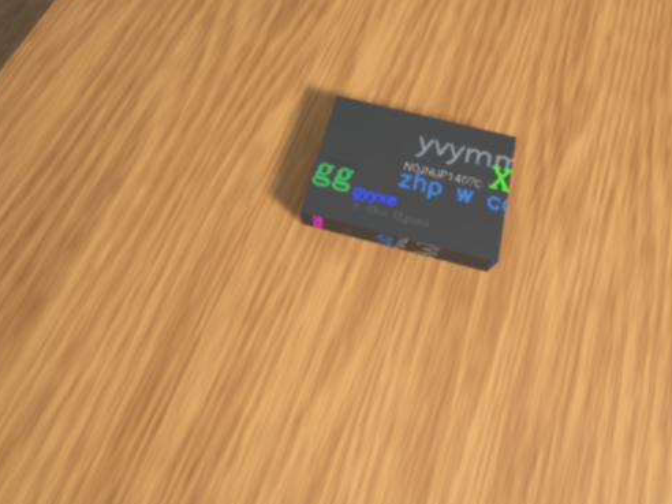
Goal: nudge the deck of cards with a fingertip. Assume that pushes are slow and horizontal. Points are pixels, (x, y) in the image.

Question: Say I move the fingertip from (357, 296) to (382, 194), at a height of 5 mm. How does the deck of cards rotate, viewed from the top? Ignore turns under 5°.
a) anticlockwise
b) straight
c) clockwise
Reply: c
